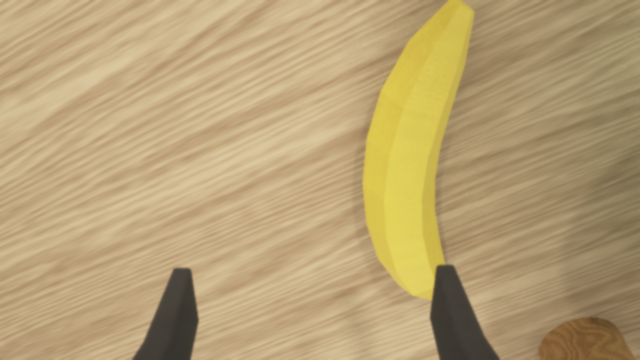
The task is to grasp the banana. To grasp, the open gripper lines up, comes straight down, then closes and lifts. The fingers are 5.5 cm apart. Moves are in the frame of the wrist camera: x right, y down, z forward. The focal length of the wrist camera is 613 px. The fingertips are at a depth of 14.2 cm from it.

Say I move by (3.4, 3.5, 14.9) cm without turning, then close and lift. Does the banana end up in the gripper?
No

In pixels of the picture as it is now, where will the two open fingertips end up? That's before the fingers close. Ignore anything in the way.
(330, 311) and (445, 309)

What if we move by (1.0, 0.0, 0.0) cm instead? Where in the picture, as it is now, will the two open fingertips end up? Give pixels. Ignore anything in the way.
(239, 296) and (476, 293)

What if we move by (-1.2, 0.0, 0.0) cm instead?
(145, 295) and (382, 292)

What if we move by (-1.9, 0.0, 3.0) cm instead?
(149, 275) and (345, 273)

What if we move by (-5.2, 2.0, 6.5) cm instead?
(81, 319) and (243, 317)
